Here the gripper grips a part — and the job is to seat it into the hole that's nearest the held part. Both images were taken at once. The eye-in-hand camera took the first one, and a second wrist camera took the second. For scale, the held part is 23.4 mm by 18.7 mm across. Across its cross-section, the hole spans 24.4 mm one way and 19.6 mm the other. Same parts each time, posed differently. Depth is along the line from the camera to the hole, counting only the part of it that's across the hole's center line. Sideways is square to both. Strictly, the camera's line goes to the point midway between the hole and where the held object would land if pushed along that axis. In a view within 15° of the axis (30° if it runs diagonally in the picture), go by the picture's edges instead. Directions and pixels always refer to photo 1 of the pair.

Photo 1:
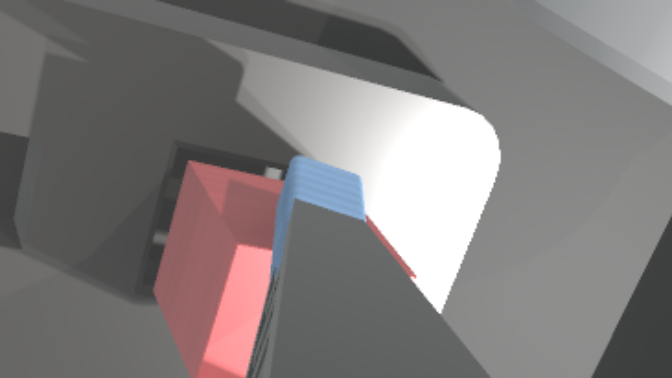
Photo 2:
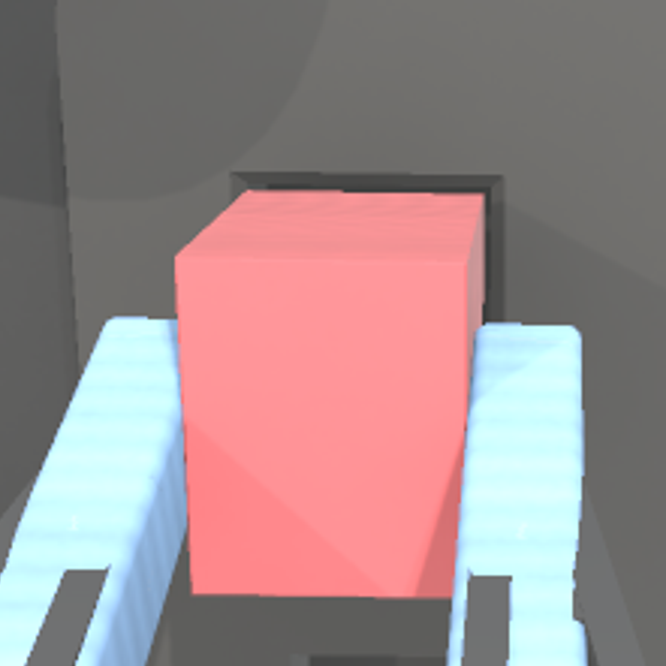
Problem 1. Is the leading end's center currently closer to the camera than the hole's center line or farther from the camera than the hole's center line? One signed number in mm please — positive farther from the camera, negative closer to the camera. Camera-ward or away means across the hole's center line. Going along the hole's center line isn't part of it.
0.3
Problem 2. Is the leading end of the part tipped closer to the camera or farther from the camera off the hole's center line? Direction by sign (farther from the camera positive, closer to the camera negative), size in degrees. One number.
0
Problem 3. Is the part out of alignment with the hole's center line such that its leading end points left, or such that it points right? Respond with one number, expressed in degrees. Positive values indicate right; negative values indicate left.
0
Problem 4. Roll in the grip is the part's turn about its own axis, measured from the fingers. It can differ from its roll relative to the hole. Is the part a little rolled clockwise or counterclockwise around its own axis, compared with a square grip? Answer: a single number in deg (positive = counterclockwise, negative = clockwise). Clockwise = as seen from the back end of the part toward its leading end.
0
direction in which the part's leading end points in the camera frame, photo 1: [-0.32, -0.59, 0.75]

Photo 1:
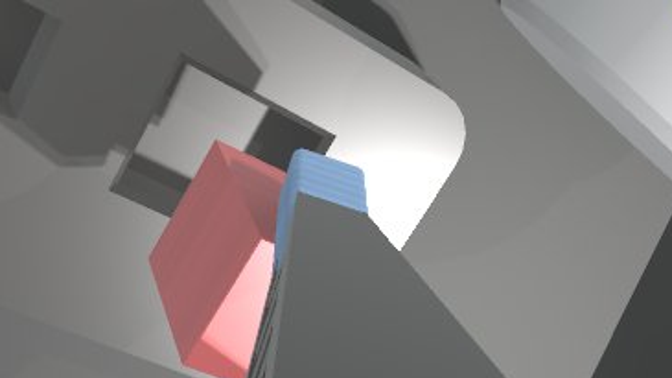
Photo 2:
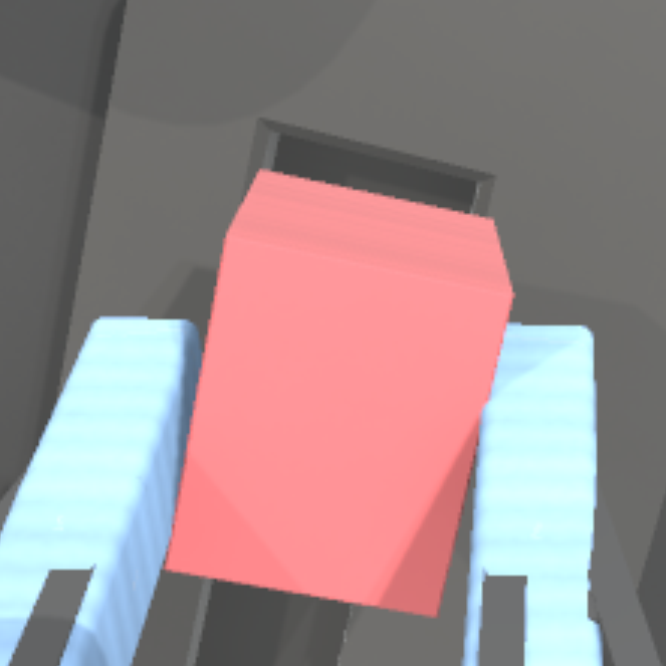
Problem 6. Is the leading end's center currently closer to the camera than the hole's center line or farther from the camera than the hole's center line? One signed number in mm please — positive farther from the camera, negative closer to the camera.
1.8
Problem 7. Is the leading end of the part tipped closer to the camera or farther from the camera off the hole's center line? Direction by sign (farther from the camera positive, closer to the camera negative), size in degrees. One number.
-2
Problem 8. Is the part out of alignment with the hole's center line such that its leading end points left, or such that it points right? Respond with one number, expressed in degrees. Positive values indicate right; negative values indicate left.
3
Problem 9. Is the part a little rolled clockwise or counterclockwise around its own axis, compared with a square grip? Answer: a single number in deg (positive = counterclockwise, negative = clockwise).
-12
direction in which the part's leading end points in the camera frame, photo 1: [-0.28, -0.66, 0.70]

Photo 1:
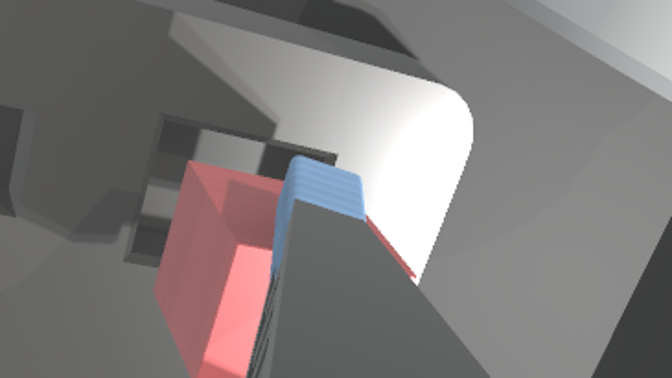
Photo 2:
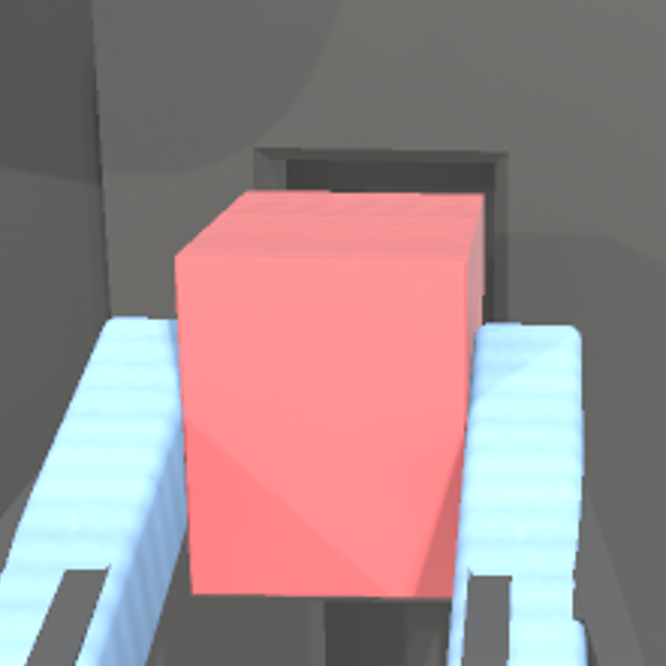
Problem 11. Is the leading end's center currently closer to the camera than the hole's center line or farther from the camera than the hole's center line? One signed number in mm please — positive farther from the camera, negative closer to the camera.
0.0
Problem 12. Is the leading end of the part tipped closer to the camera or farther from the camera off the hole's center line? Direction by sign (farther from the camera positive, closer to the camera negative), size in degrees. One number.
0
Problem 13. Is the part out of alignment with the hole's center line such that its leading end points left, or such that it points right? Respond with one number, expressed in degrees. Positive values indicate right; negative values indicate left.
0
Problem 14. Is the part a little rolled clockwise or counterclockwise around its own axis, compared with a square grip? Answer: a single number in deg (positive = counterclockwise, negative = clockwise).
0
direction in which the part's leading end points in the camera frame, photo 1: [-0.32, -0.59, 0.75]
